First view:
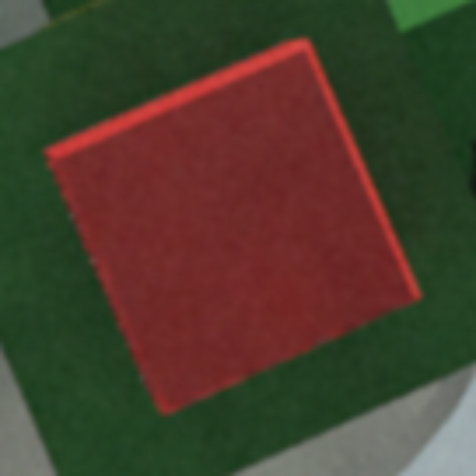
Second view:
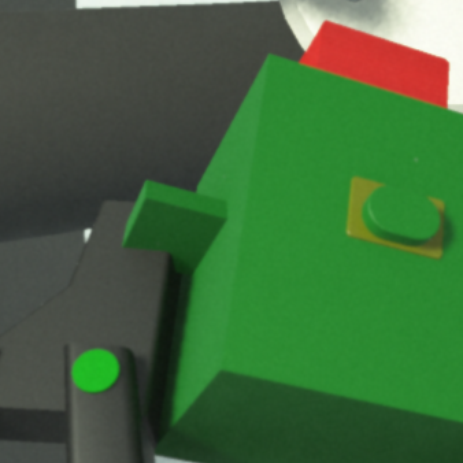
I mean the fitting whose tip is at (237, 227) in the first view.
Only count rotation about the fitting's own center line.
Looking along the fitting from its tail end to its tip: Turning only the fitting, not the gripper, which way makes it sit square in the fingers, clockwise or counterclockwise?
counterclockwise

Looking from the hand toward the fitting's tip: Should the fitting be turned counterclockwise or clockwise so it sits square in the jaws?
counterclockwise

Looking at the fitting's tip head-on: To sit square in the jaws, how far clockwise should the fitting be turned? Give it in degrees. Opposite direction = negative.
+19

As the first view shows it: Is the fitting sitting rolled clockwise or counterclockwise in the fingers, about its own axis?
counterclockwise

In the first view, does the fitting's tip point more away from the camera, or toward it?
toward
